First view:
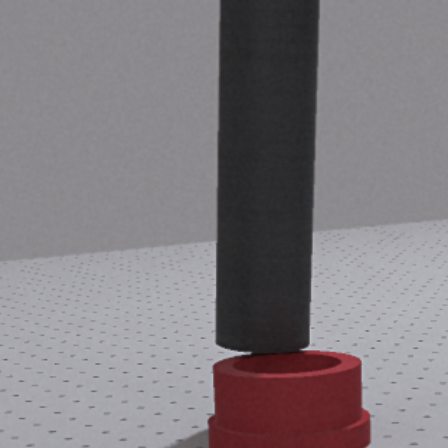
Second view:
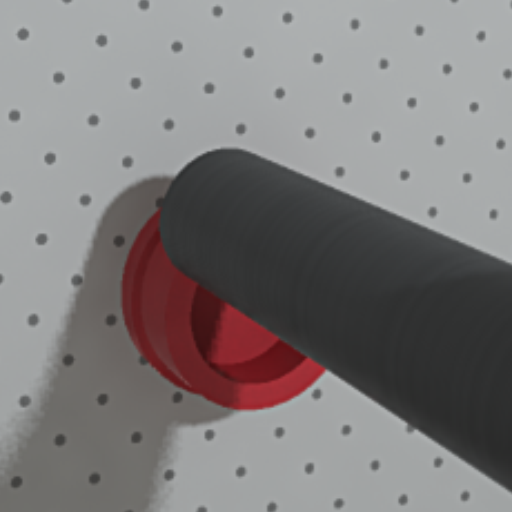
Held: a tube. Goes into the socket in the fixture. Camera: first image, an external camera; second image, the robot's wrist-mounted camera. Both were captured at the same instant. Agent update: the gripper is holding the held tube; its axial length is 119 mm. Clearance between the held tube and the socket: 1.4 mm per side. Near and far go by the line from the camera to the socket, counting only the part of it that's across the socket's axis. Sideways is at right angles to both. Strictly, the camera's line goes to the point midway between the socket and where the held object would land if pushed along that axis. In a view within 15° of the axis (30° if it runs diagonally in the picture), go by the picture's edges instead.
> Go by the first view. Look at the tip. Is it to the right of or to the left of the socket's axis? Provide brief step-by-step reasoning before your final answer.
Tip at (262, 342), socket at (286, 363)
Gap along the axis ≈ 2.4 mm
Pushed straight in, it lands at (262, 351)
Its miss has a component of 23.6 px left
Scale that way ≈ 3.7 px/mm
Offset = 23.6 / 3.7 = 6.4 mm
Answer: left

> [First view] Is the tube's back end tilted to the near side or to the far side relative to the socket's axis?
near side

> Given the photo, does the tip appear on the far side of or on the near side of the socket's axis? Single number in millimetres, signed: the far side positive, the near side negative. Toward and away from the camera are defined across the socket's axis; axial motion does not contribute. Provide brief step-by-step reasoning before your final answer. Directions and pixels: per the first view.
The first view: tip at (262, 342), socket at (286, 363)
The second view: tip at (223, 216), socket at (260, 309)
Let g be the gap along the axis, d the offset away from the first view's camera, and s the offset to the right in the first view
s ≈ -6.4 mm
In the first view it looks 6.0 mm out along the axis: 0.98 g + 0.18 d = 6.0
In the second view it looks -10.8 mm across the axis (down is positive): -0.74 d - 0.67 s = -10.8
Solving: g = 2.4 mm, d = 20.4 mm
Answer: +20.4

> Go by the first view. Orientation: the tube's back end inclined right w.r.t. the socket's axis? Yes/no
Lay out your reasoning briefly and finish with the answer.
Tip at (262, 342)
50 mm back along its center line: (266, 161)
If it were straight, that would be at (254, 161)
The difference has a component of 11.5 px right
At about 3.71 px/mm, that's 11.5 / 3.71 = 3.1 mm
Its back end leans asin(3.1 / 50) = 4° that way, so its tip points left
Answer: yes
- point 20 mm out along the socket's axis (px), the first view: (283, 287)
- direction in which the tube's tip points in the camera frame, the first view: [-0.02, 0.97, 0.24]
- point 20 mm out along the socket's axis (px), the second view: (303, 337)
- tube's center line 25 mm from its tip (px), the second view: (285, 249)
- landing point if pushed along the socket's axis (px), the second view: (218, 213)

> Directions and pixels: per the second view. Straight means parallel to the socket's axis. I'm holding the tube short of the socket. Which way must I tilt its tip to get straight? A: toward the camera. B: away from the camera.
B

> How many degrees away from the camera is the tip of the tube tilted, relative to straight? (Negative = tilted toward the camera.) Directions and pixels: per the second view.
-5°
